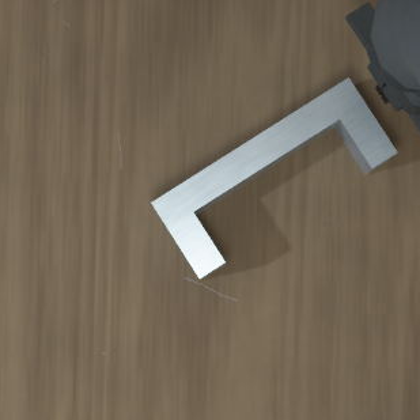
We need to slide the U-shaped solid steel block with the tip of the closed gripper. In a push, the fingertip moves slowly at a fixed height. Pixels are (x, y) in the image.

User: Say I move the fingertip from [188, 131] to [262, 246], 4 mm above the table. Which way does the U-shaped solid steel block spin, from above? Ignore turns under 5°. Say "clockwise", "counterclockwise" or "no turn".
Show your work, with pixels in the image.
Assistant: In the image, it goes mostly down.
The center of mass is at [265, 168].
The push's line passes left of the center of mass.
Pushing down, left of the center of mass, turns it counterclockwise.
Answer: counterclockwise
